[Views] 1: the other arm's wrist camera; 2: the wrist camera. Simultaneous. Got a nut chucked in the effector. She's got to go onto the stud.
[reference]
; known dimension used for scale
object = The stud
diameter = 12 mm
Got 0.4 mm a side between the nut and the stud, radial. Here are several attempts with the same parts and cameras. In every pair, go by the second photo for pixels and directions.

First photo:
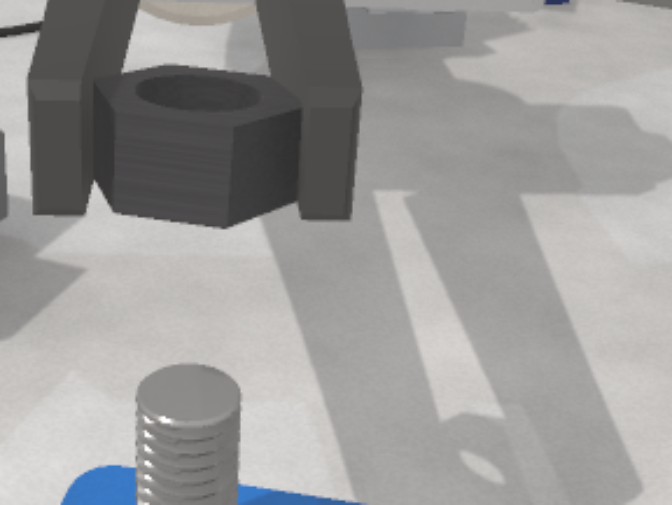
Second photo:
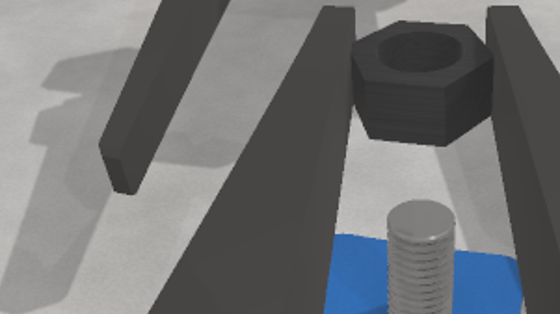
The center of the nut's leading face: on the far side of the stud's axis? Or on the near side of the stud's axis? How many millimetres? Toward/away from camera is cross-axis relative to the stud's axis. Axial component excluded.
near side, 2 mm
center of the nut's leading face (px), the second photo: (421, 109)
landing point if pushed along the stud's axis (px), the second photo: (421, 226)

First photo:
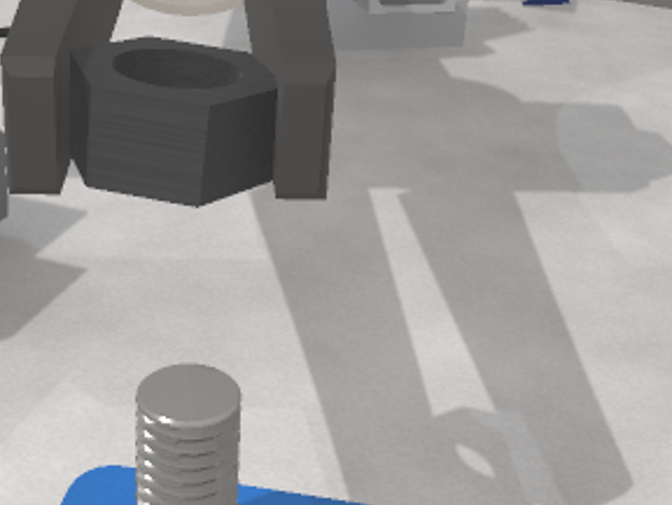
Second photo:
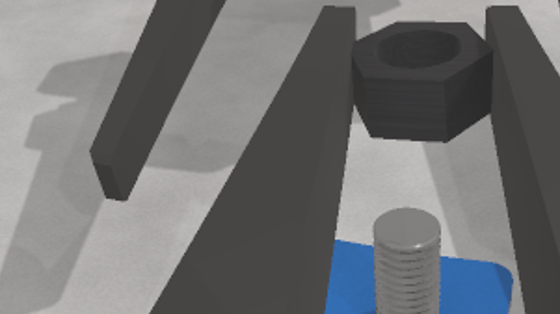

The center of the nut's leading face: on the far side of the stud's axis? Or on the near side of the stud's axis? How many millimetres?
near side, 3 mm
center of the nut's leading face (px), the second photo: (423, 107)
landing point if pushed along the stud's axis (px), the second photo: (422, 236)
